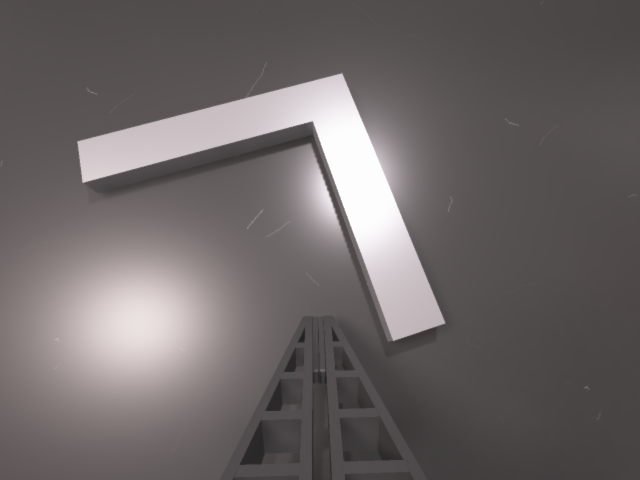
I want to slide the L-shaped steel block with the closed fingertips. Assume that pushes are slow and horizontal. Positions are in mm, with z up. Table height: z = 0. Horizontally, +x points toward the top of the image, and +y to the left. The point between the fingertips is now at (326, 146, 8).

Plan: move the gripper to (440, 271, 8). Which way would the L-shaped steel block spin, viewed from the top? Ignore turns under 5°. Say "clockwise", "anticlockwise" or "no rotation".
clockwise

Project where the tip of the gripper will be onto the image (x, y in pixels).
(85, 104)

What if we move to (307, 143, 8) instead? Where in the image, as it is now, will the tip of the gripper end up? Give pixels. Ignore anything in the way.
(325, 367)
